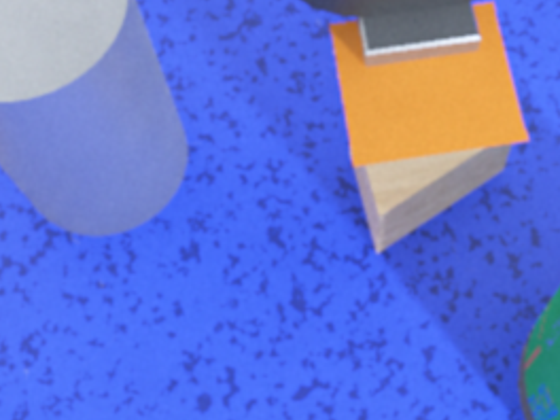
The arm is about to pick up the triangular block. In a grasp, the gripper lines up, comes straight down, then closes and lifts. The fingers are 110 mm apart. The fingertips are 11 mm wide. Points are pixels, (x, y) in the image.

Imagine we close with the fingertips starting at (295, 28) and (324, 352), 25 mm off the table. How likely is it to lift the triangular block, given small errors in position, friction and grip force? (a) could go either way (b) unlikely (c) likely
b
